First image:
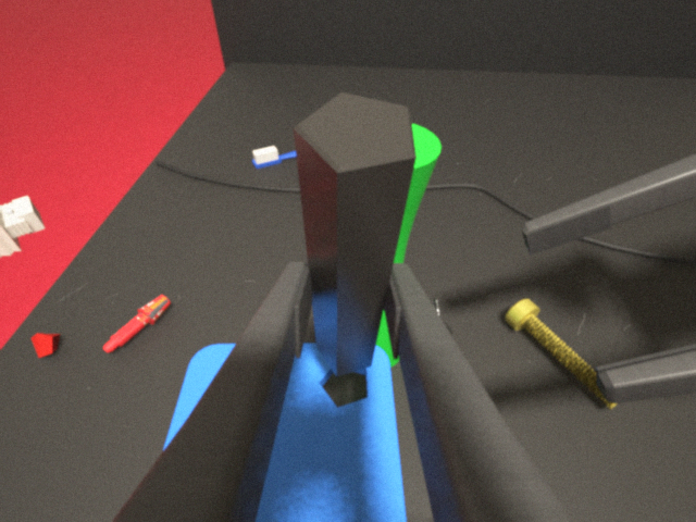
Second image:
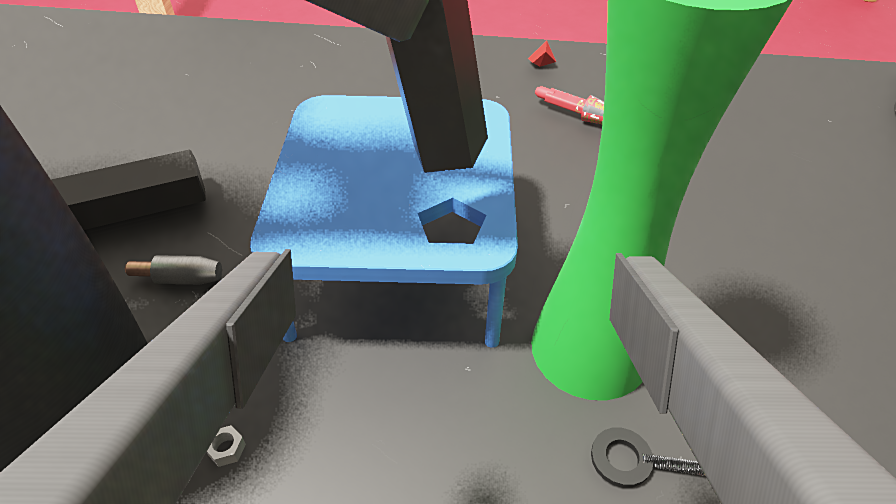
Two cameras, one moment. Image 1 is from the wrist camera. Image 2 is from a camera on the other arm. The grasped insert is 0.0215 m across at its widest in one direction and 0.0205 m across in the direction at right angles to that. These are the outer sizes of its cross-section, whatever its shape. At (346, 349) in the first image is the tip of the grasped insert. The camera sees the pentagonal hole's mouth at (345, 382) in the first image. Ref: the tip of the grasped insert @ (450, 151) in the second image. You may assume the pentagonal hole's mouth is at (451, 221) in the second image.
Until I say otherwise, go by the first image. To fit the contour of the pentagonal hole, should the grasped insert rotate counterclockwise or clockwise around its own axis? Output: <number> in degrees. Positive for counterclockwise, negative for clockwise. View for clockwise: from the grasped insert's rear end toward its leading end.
2

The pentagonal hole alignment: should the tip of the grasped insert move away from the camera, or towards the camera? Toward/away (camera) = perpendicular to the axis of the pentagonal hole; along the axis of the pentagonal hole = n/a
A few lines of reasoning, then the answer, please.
The first image: leading end at (346, 349), pentagonal hole at (345, 382)
The second image: leading end at (450, 151), pentagonal hole at (451, 221)
Let g be the gap along the axis, d the offset away from the first image's camera, and s the offset to the right in the first image
s ≈ 0.2 mm
In the first image it looks 12.1 mm out along the axis: 0.46 g + 0.89 d = 12.1
In the second image it looks 19.9 mm out along the axis: 0.72 g - 0.03 d - 0.69 s = 19.9
Solving: g = 27.8 mm, d = -0.8 mm
So: away

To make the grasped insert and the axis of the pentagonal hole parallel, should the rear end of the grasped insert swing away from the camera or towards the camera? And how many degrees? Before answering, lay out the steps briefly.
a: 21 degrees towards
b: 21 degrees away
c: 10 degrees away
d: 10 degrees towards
Leading end at (346, 349)
50 mm back along its center line: (350, 279)
If it were straight, that would be at (348, 255)
The difference has a component of 22.3 px towards the camera
At about 2.57 px/mm, that's 22.3 / 2.57 = 8.7 mm
Its rear end leans asin(8.7 / 50) = 10° that way, so its leading end points away from the camera
So: c

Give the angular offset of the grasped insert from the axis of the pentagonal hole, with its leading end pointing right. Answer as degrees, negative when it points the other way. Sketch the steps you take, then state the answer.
Leading end at (346, 349)
50 mm back along its center line: (350, 279)
If it were straight, that would be at (348, 255)
The difference has a component of 2.9 px right
At about 3.56 px/mm, that's 2.9 / 3.56 = 0.8 mm
Its rear end leans asin(0.8 / 50) = 1° that way, so its leading end points left
So: -1
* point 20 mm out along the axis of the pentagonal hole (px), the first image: (346, 358)
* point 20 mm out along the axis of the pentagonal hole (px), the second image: (452, 172)
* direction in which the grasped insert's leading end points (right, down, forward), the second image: [0.16, 0.68, 0.72]
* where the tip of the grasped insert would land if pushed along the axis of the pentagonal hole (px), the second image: (449, 222)
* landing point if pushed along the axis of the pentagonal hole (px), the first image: (346, 384)
